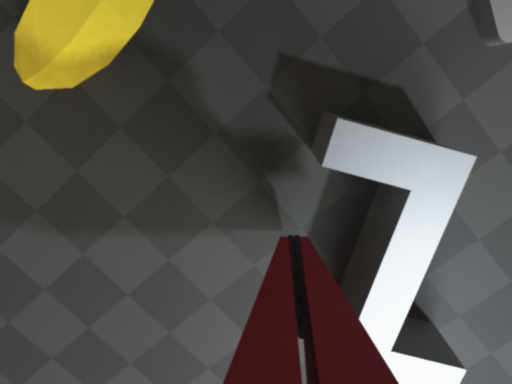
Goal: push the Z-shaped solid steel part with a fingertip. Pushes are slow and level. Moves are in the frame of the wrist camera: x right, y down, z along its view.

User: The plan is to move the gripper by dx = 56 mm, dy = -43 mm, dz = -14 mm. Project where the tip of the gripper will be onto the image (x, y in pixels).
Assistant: [444, 140]

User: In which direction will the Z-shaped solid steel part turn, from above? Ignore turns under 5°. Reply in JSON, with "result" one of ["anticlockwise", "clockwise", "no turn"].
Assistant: {"result": "clockwise"}

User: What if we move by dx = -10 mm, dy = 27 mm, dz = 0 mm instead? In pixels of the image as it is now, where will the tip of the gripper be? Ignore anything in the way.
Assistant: [267, 312]
